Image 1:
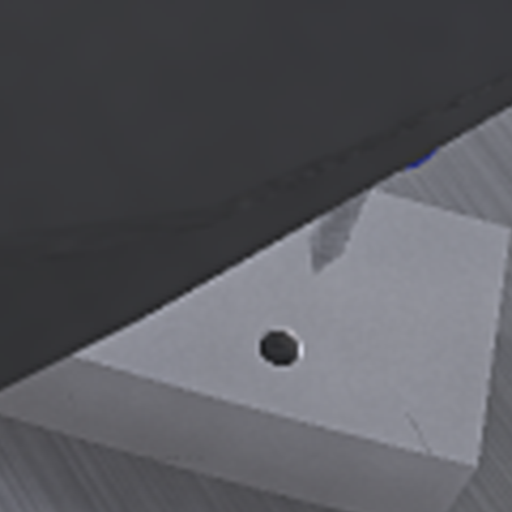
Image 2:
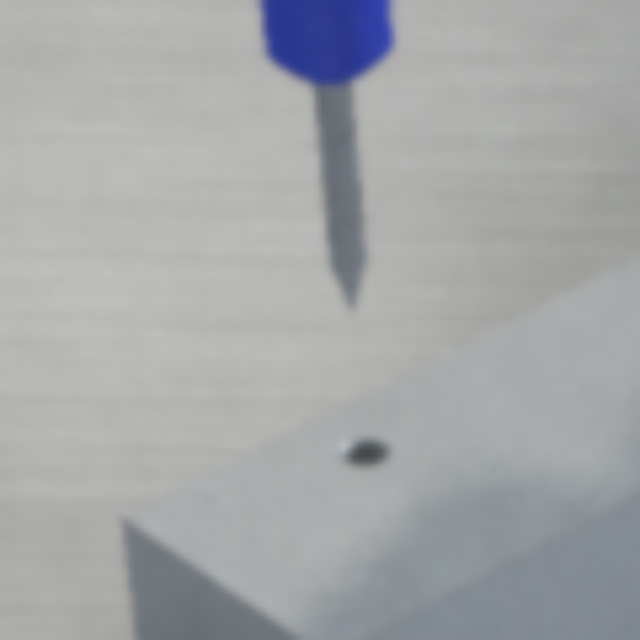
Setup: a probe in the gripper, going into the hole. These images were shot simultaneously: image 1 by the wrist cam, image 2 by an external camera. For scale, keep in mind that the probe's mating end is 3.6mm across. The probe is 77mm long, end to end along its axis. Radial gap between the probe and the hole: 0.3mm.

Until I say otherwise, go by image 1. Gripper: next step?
It's lined up and straight, so guide it straight in.
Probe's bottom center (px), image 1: (315, 270)
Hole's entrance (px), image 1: (280, 347)
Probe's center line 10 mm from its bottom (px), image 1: (336, 219)
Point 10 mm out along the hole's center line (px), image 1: (298, 302)
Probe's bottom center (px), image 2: (352, 310)
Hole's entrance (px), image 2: (365, 452)
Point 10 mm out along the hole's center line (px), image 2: (357, 362)
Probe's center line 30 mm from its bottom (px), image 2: (327, 22)
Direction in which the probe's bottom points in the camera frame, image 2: [0.01, 0.79, 0.62]
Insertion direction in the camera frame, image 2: [0.00, 0.78, 0.62]
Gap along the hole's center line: 16.2 mm
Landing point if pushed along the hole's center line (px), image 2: (364, 455)
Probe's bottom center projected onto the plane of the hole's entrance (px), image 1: (285, 345)
